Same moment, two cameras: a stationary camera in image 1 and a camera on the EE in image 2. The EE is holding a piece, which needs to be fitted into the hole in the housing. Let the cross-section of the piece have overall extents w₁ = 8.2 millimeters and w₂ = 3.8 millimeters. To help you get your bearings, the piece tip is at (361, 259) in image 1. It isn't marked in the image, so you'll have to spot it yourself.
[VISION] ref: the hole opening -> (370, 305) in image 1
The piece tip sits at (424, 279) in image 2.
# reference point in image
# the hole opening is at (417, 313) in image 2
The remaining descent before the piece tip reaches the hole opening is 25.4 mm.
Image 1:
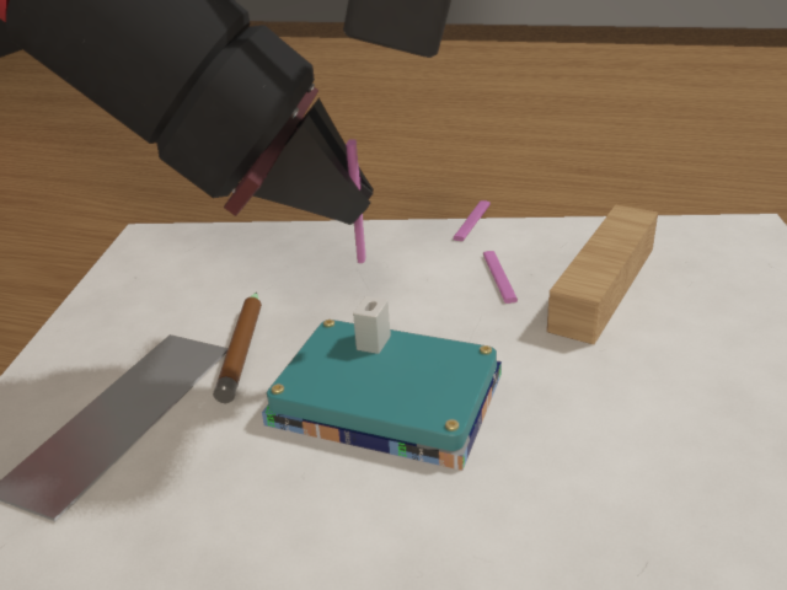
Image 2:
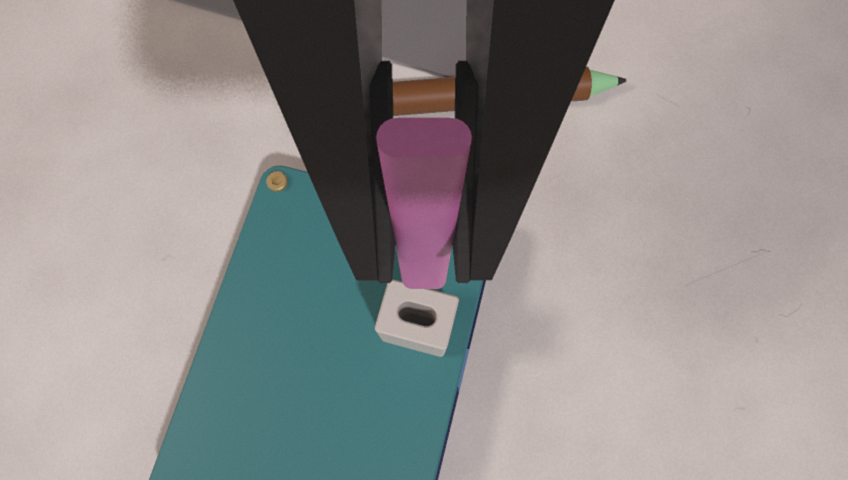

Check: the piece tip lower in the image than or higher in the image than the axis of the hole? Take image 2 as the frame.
Higher

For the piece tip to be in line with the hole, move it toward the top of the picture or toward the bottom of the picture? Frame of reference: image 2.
Down

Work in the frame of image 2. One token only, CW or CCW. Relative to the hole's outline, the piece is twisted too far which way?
CCW

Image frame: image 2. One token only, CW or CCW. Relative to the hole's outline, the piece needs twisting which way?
CW
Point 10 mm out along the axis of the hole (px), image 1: (369, 288)
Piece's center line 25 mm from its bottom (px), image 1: (357, 212)
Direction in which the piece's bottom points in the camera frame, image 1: [0.06, 0.85, 0.53]
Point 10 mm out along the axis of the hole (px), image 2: (416, 306)
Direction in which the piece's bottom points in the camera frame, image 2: [0.00, 0.27, 0.96]
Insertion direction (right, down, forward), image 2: [0.00, 0.27, 0.96]
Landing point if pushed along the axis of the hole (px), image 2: (424, 302)
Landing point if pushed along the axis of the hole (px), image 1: (365, 304)

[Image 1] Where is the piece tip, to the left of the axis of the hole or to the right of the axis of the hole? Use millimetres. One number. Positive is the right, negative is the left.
-2.3

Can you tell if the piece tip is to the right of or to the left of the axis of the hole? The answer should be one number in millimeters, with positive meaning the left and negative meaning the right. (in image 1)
2.3
